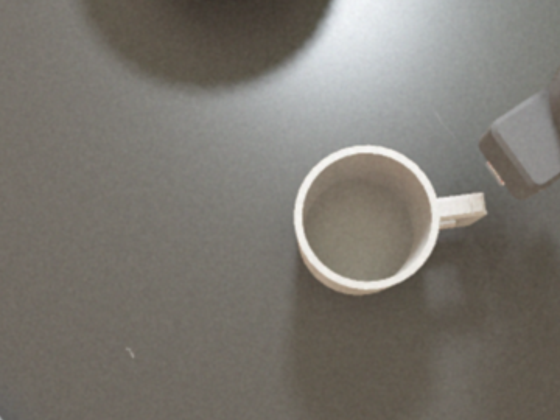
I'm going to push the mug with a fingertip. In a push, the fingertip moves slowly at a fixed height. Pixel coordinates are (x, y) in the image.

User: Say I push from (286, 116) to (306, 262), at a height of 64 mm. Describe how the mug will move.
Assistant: It slides, and turns counterclockwise by about 35° (seen from above).
